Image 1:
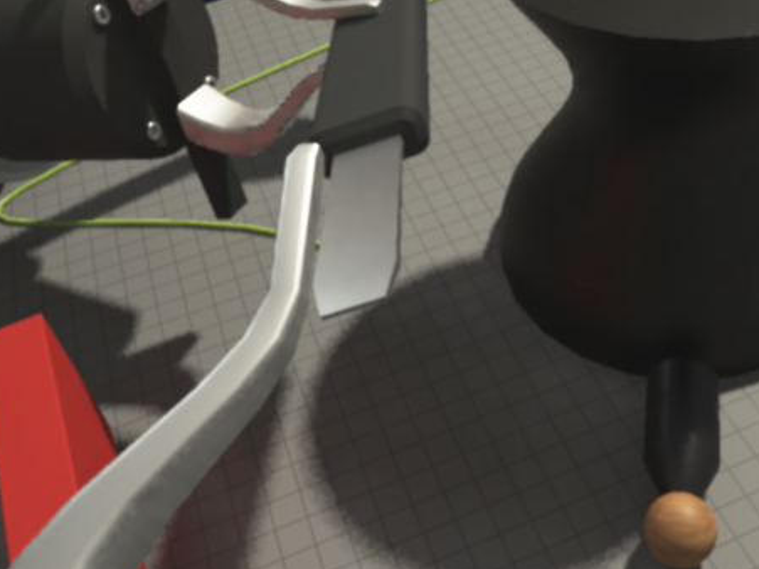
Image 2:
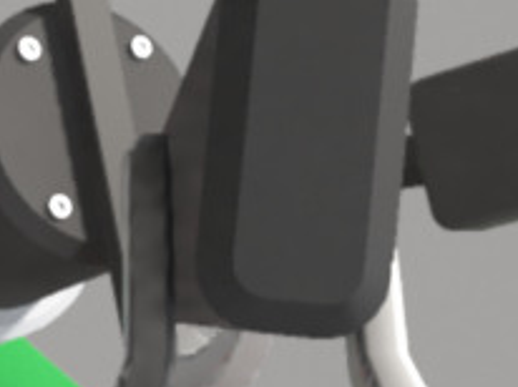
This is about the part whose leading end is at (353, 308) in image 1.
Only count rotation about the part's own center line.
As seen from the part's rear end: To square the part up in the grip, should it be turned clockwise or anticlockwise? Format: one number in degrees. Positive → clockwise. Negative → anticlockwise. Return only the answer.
-6.0
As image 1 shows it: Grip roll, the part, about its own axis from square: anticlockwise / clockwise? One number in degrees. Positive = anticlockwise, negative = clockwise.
+6.0
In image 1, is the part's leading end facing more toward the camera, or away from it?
toward
